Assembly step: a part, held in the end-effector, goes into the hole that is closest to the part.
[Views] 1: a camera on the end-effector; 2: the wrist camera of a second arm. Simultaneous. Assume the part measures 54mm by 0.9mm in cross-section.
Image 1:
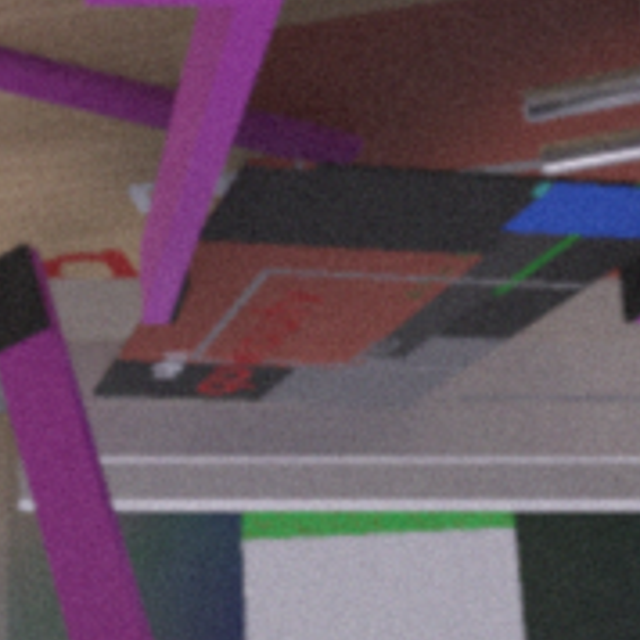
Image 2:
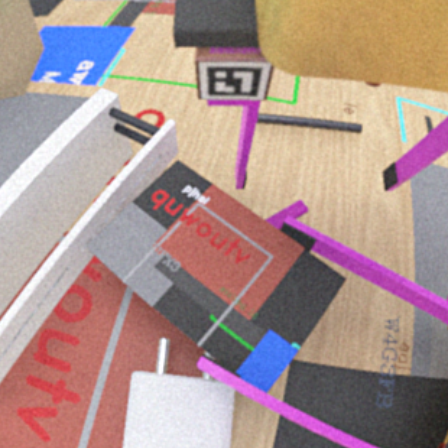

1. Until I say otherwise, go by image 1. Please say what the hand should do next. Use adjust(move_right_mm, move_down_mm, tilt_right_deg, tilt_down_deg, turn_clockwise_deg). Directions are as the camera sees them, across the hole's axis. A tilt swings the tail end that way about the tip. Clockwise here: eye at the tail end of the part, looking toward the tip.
adjust(1.7, -1.1, -8, 2, 0)
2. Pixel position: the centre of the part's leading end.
[252, 399]
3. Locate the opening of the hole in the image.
[257, 400]
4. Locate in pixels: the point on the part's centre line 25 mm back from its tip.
[302, 353]
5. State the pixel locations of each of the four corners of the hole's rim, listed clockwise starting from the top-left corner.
[101, 395], [412, 395], [413, 404], [101, 404]
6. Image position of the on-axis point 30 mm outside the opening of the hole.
[291, 349]
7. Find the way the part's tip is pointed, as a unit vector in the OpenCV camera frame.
[-0.13, 0.26, 0.96]
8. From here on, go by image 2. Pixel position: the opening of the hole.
[122, 200]
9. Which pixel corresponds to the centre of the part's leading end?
[133, 200]
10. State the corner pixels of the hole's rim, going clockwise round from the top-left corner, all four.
[160, 155], [160, 157], [83, 250], [81, 248]
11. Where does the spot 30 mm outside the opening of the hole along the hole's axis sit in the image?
[182, 234]
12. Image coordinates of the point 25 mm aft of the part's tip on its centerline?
[178, 236]
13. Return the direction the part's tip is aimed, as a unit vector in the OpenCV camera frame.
[-0.78, -0.57, 0.28]
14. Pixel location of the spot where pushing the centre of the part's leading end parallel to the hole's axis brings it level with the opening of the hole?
[124, 195]
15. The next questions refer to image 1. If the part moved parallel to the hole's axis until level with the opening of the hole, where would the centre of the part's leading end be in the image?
[247, 406]
